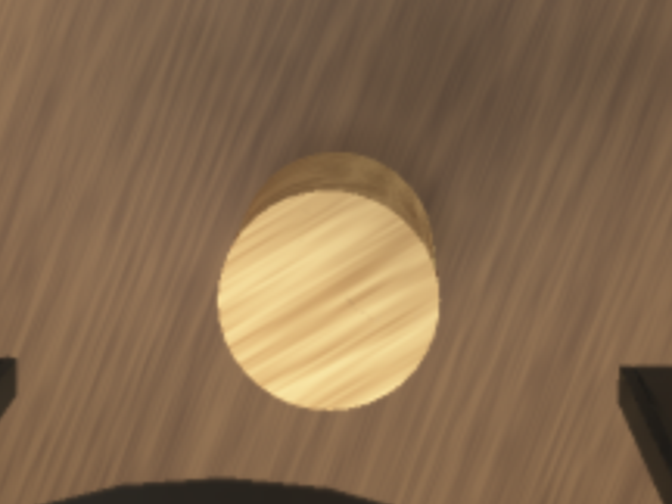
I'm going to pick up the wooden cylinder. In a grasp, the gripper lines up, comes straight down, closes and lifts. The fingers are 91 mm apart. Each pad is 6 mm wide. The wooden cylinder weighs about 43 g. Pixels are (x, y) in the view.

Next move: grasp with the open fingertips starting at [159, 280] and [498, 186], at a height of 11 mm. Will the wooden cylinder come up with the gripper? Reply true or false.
true
